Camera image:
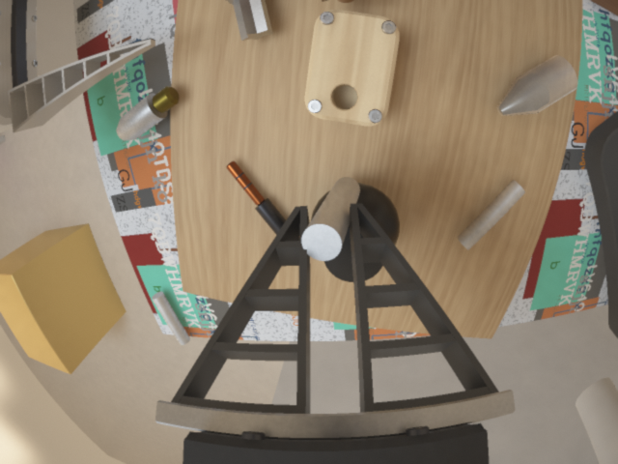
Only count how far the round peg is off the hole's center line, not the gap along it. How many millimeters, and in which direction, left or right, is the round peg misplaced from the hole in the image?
2.6 mm, right
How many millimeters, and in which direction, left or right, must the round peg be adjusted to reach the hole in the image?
2.6 mm, left
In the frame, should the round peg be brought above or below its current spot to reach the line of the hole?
Above
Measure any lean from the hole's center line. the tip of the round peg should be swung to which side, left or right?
left
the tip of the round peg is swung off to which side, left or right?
right
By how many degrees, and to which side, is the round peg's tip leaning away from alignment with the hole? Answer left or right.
6 degrees, right
